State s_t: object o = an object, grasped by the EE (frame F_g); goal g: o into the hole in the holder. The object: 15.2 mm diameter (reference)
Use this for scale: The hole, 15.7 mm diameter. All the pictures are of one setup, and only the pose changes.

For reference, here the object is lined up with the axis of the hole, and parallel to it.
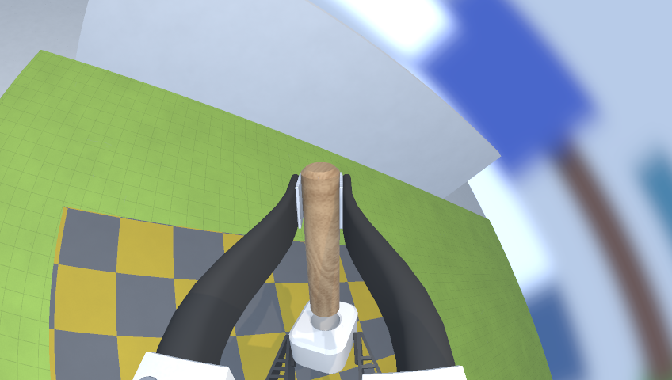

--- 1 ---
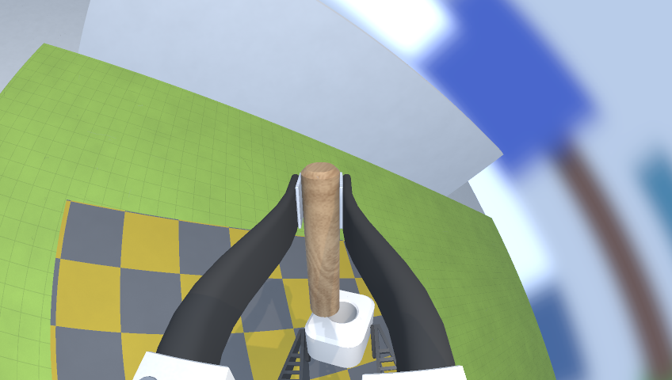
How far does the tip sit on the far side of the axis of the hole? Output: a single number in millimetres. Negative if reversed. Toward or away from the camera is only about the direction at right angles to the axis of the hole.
+0.6
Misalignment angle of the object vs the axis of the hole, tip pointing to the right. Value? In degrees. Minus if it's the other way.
0
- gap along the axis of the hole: 1.0 mm

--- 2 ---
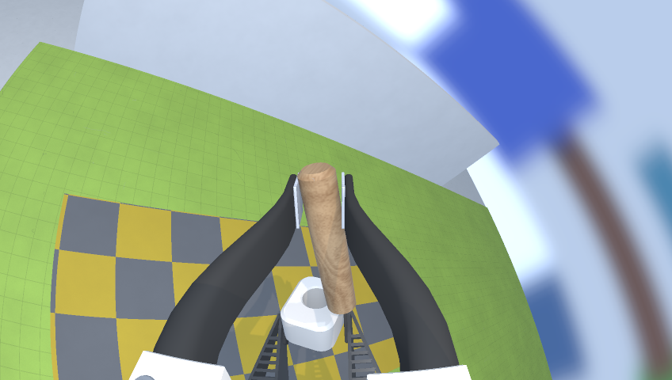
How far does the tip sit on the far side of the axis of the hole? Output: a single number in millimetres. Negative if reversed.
-9.6
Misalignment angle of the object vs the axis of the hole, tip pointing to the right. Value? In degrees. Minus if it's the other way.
+8
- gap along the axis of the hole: 2.8 mm
